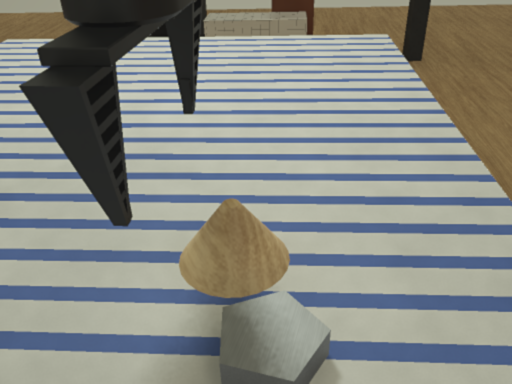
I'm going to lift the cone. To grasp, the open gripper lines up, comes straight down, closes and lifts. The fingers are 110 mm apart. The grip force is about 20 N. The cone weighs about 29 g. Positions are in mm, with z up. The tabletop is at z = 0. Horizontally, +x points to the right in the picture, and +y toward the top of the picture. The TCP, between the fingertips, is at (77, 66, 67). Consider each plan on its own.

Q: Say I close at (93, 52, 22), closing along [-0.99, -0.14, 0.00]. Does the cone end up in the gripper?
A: No

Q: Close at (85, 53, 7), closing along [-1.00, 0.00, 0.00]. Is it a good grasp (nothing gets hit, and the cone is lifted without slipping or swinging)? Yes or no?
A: No
